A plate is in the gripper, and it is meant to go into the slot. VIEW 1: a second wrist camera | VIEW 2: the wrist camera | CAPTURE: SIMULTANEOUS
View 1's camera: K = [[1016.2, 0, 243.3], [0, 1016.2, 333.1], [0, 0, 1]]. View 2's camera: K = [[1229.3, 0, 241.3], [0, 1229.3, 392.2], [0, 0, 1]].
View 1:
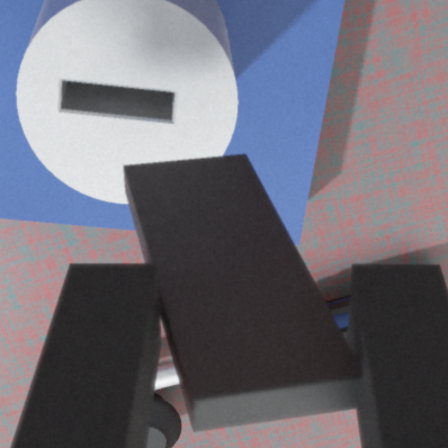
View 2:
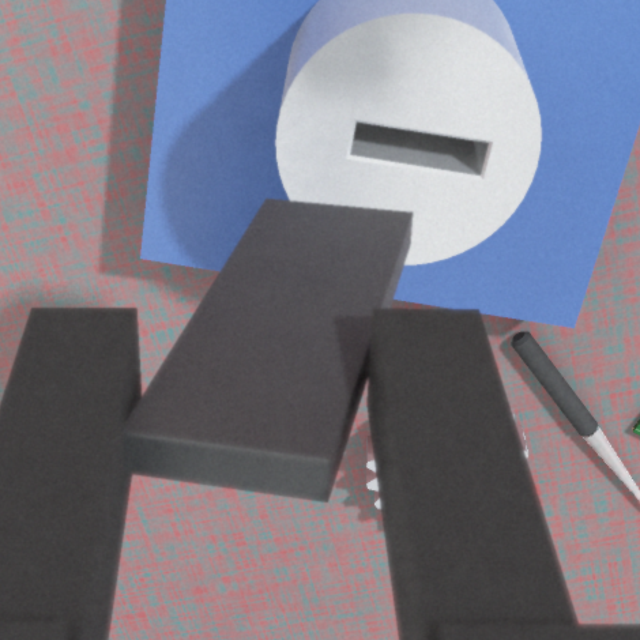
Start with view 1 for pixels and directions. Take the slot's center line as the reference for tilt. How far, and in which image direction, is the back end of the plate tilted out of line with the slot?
9° to the right

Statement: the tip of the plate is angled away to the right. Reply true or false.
false

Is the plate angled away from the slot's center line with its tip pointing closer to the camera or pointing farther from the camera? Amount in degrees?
1 degree closer

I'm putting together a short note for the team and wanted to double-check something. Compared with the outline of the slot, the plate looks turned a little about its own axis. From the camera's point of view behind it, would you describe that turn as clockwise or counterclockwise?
Counterclockwise

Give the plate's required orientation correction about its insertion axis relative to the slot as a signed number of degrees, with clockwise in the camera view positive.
8°

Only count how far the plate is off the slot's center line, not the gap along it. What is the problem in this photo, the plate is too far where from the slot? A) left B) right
B
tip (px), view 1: (185, 172)
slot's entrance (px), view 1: (117, 101)
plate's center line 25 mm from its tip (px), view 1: (209, 232)
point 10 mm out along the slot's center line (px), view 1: (116, 117)
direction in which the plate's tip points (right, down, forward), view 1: [-0.22, -0.56, 0.80]
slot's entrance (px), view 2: (419, 150)
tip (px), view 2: (338, 220)
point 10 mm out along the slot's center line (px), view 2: (420, 169)
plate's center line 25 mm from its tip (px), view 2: (308, 283)
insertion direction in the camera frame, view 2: [0.09, -0.53, 0.85]
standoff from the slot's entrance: 37 mm
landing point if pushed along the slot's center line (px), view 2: (342, 142)
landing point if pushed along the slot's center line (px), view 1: (182, 105)
